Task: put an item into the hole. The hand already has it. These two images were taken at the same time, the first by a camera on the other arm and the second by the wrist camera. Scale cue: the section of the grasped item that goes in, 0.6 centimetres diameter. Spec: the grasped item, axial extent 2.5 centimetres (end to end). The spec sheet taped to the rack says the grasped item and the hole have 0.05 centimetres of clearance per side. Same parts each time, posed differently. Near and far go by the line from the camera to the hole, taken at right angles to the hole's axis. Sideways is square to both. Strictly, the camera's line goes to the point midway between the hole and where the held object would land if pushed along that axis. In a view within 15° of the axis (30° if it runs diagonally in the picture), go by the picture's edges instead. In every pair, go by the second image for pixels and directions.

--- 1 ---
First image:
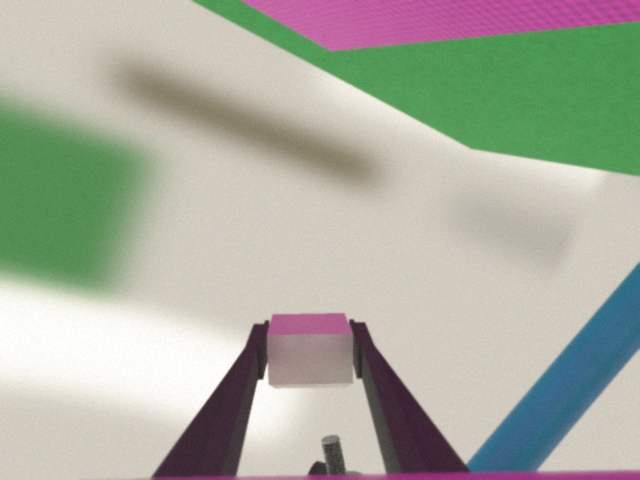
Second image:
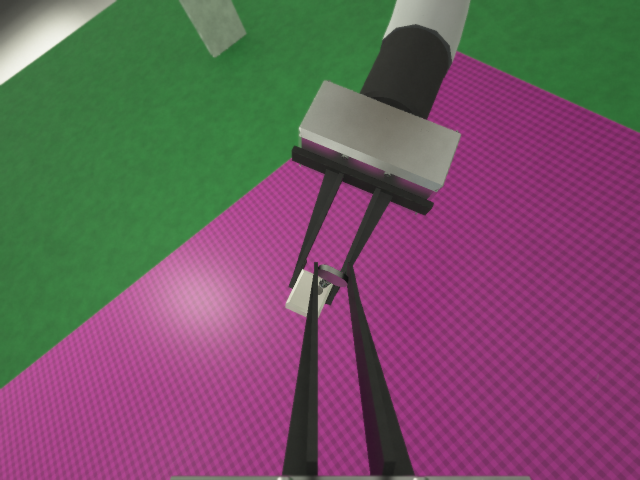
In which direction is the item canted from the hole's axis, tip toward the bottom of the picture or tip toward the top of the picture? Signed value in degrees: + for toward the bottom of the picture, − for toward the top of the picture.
0

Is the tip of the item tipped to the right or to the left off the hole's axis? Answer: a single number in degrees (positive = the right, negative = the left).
-12

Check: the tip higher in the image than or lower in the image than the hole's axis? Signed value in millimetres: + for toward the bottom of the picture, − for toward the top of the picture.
0.4

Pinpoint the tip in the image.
(323, 283)

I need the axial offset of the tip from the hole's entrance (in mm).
18.7

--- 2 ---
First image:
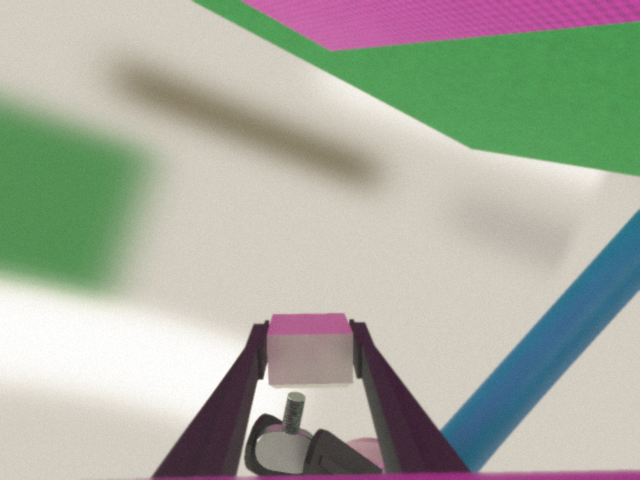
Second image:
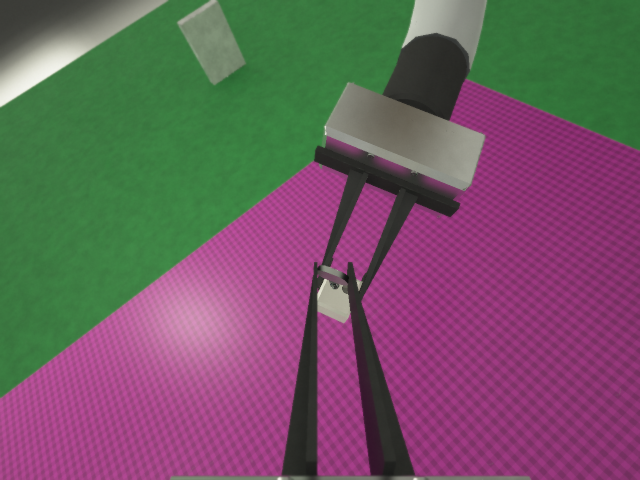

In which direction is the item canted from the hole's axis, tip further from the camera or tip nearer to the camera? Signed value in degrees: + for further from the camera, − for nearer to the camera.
7

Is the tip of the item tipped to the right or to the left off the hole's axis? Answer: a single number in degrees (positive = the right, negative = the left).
11

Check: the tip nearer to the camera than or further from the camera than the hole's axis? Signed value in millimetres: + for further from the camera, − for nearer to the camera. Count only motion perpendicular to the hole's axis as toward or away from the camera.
-4.4

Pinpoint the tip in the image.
(334, 285)

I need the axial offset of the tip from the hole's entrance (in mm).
6.7

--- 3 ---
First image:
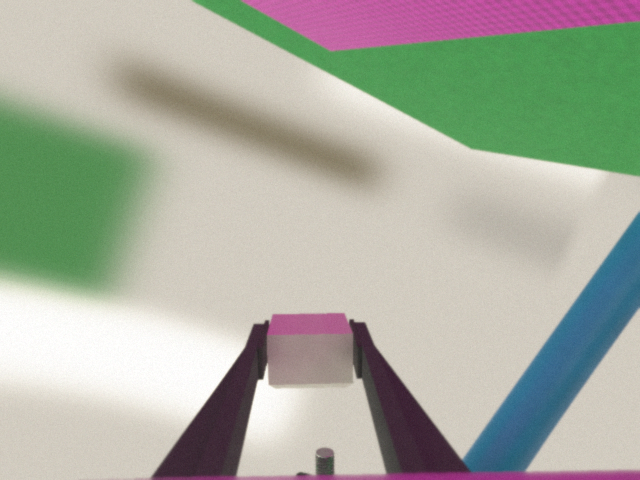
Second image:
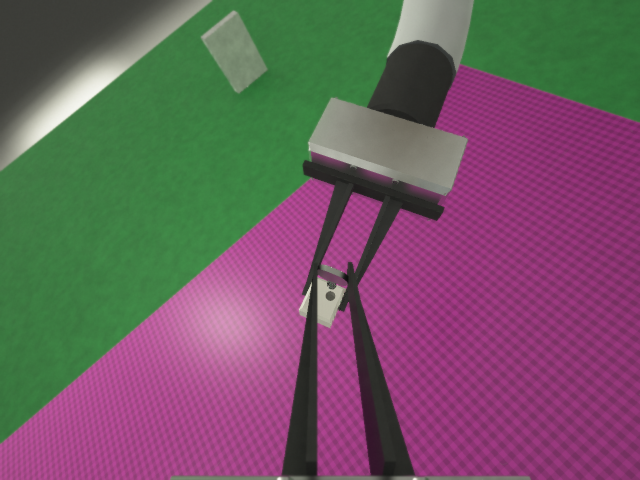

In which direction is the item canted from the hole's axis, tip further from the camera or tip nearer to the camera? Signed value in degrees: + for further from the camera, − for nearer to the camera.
0

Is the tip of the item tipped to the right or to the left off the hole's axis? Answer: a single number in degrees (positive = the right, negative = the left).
0

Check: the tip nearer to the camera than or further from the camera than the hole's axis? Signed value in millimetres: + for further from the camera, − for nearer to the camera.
0.0

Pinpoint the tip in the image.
(331, 285)

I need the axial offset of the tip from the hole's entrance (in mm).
23.0

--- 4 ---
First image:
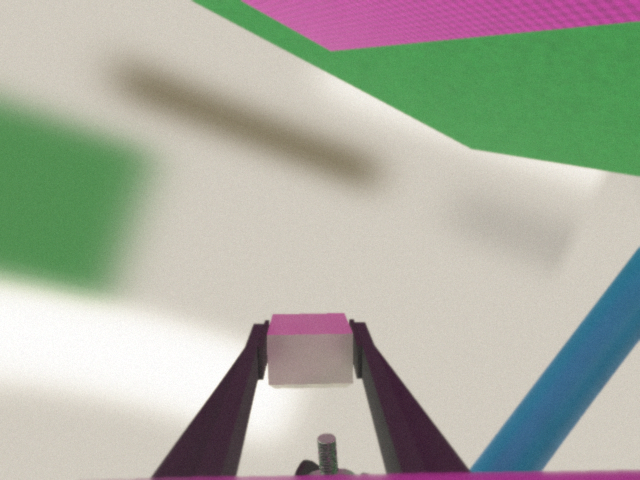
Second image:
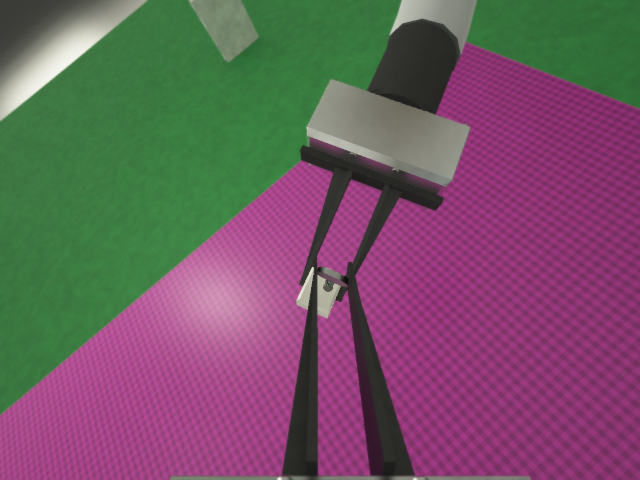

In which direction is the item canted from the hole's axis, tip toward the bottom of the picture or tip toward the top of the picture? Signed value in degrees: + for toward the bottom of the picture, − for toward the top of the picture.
-5

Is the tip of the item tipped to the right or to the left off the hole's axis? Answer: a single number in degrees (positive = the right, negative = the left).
-2

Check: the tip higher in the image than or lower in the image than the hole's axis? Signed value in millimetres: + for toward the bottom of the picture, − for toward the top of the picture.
1.8

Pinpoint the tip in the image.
(329, 282)

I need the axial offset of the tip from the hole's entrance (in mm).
19.4

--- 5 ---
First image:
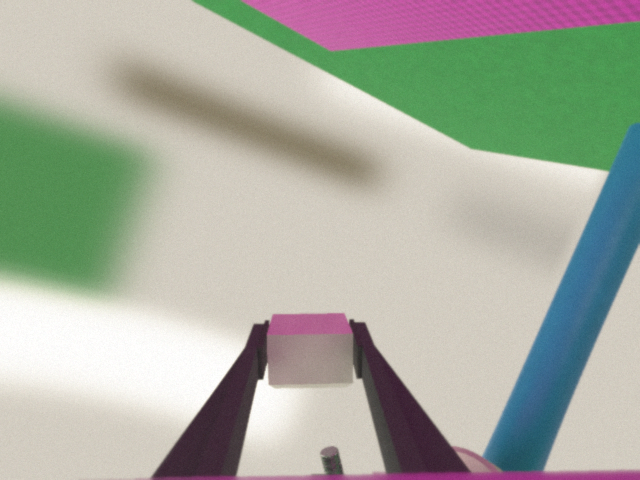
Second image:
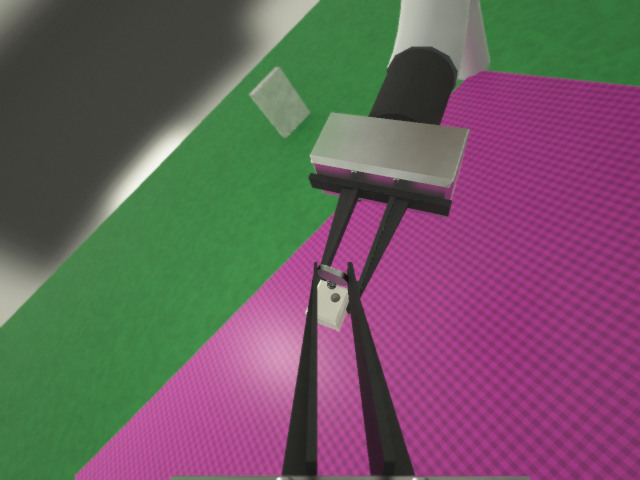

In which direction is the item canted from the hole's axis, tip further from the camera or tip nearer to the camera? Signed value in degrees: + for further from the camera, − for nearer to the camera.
9

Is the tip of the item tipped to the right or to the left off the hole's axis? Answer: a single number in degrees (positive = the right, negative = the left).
-9

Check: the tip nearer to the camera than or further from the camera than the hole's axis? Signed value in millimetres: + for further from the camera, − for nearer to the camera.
-1.3

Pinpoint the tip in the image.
(331, 285)

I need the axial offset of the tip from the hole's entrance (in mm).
23.0

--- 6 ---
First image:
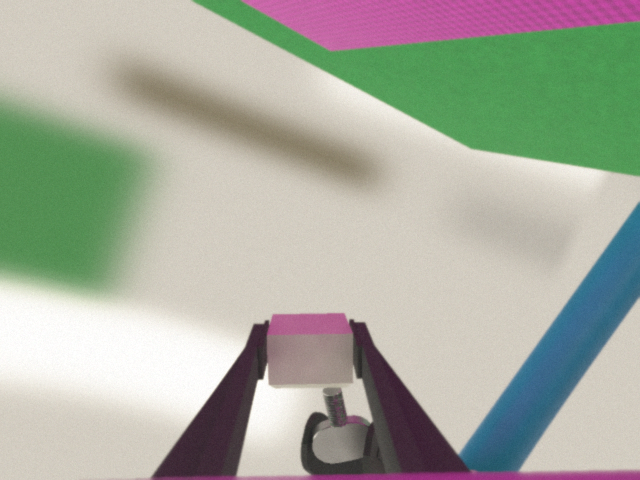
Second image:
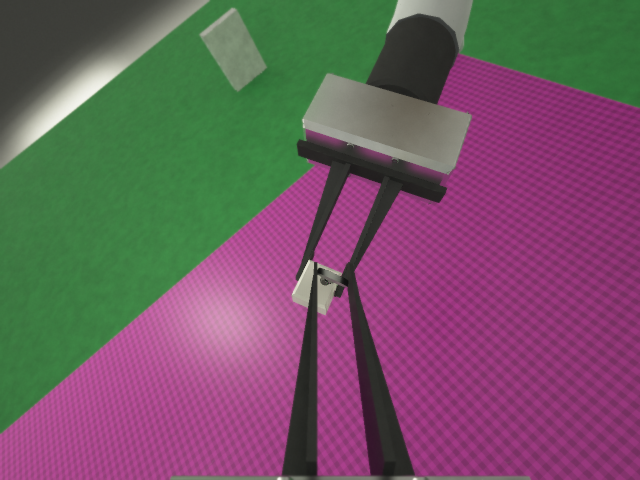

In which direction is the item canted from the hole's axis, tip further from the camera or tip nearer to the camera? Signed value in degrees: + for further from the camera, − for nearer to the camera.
16

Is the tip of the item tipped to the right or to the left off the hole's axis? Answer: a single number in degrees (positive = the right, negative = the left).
-6

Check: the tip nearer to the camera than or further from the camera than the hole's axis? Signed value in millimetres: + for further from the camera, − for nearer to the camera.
-0.4

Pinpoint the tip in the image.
(329, 279)

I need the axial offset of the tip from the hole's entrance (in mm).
3.4
